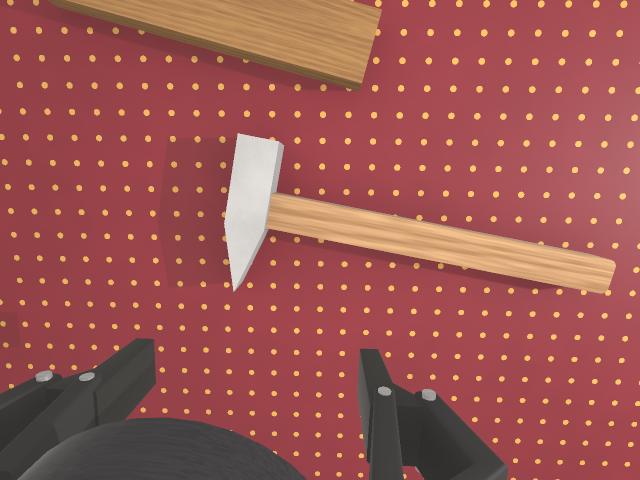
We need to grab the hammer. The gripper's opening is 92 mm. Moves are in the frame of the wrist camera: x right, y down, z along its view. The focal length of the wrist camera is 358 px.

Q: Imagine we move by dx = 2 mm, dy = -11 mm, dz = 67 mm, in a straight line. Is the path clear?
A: Yes

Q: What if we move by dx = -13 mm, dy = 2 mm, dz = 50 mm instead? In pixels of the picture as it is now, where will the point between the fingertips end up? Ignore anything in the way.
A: (249, 340)
